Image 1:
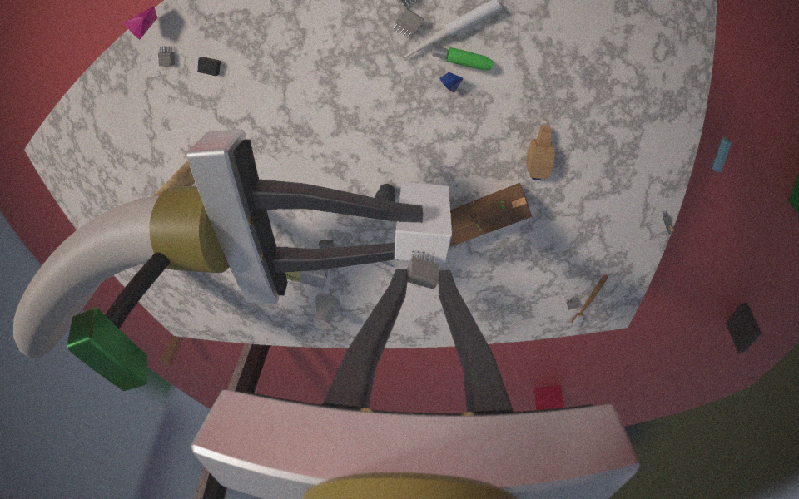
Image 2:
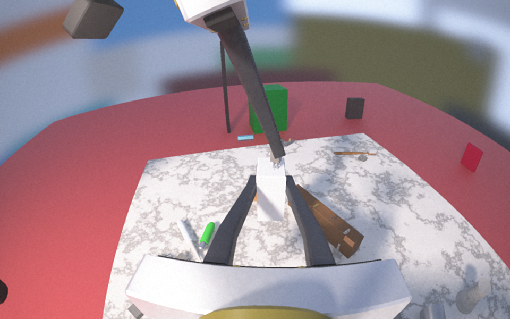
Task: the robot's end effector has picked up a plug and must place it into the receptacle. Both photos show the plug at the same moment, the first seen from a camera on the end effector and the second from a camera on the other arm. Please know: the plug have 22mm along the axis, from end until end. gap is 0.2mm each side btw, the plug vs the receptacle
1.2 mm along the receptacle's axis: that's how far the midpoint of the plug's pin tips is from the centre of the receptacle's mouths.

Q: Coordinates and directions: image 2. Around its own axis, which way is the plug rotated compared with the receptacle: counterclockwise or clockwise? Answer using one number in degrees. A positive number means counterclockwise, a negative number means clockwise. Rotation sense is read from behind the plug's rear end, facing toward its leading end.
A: -17.4
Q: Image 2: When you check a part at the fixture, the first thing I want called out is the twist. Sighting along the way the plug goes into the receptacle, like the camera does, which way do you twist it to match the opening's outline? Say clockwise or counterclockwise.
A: counterclockwise
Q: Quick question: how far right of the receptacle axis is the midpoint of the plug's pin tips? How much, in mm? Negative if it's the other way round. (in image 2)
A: 0
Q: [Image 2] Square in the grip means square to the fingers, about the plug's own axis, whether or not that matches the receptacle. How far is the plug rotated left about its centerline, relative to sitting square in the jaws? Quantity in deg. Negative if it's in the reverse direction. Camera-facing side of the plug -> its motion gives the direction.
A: 21.8
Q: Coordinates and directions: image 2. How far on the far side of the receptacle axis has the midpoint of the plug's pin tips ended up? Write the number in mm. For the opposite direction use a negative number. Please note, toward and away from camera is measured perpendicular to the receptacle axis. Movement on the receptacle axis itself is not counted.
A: 0
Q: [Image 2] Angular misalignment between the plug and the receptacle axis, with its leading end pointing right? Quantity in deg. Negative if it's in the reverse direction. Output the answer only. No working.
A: -0.6
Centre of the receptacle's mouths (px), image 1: (423, 254)
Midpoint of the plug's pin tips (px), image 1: (423, 255)
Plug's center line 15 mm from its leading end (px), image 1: (423, 273)
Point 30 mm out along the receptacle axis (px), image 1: (422, 290)
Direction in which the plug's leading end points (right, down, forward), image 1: [0.06, -0.70, 0.71]
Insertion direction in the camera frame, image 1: [0.07, -0.69, 0.72]
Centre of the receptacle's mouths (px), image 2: (277, 165)
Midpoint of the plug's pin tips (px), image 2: (277, 164)
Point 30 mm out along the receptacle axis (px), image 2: (277, 136)
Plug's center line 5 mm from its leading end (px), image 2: (277, 159)
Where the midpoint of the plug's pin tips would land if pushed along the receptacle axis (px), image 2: (277, 165)
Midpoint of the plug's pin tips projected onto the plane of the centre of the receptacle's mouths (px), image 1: (423, 254)
